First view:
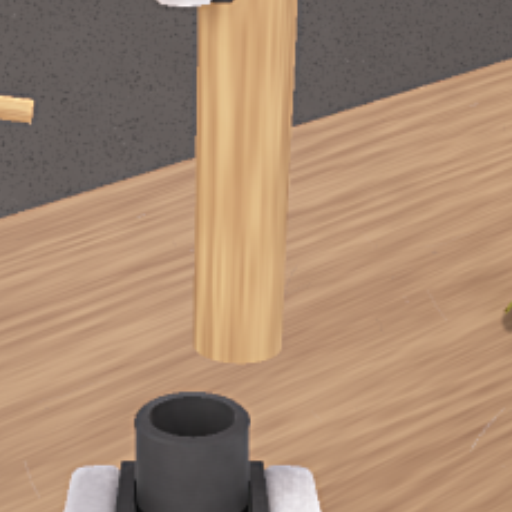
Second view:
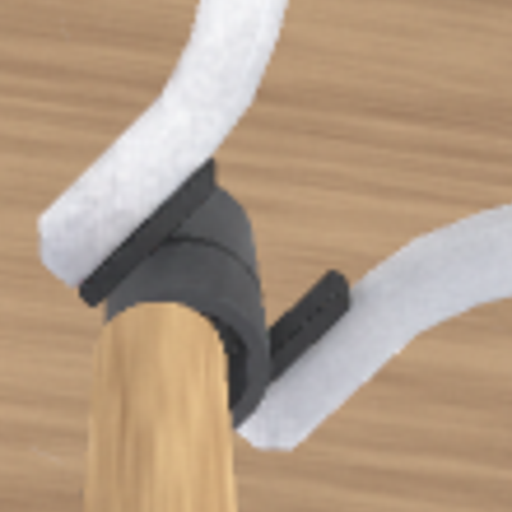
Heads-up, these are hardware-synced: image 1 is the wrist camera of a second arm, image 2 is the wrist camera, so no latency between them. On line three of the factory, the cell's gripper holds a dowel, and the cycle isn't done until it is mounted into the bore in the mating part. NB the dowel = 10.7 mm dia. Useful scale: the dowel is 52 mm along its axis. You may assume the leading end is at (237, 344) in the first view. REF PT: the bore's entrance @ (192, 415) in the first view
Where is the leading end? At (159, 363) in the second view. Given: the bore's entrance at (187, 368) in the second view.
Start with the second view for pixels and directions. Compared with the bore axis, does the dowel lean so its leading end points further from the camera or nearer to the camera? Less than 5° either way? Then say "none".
none
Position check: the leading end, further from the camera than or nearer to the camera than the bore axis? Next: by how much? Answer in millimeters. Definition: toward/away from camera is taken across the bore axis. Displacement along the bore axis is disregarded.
nearer, 5.3 mm
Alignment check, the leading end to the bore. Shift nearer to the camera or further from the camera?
further
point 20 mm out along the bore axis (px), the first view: (192, 265)
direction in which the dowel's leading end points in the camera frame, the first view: [-0.01, 0.94, 0.34]
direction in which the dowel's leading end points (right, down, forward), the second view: [0.03, -0.32, 0.95]
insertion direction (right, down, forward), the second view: [0.02, -0.33, 0.95]
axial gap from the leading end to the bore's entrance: 10.6 mm
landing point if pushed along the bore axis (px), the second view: (157, 313)
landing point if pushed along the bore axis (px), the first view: (235, 423)
